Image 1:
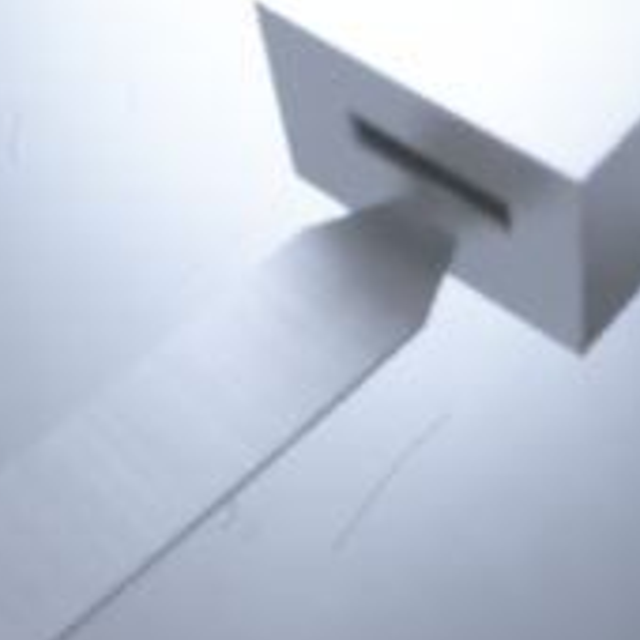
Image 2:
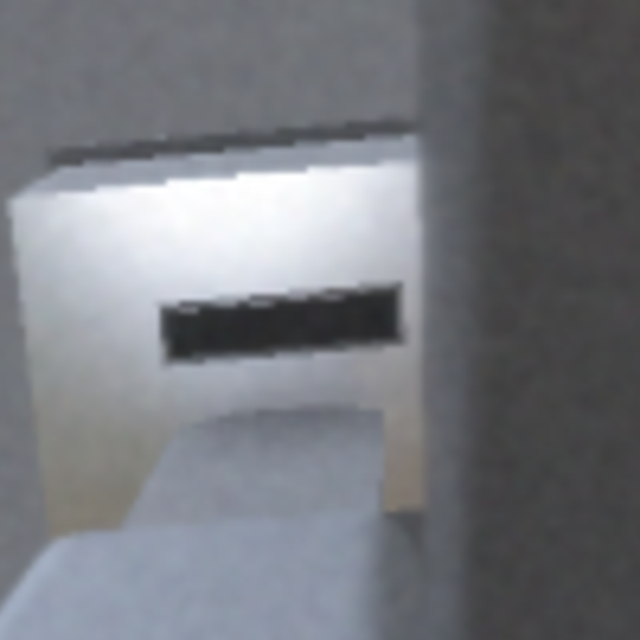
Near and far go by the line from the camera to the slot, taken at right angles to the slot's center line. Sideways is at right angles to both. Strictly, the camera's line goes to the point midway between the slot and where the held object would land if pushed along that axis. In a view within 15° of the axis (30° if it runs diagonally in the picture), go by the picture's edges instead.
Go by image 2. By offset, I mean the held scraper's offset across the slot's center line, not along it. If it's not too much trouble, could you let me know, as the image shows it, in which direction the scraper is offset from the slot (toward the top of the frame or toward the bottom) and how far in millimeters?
Toward the bottom of the frame, 6.2 mm

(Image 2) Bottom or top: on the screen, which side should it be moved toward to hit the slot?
top

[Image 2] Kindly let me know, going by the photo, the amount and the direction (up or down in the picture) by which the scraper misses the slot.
Down, 6.2 mm

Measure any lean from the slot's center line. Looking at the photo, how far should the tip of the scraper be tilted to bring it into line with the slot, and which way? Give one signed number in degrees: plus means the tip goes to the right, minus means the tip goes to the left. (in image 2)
-4°
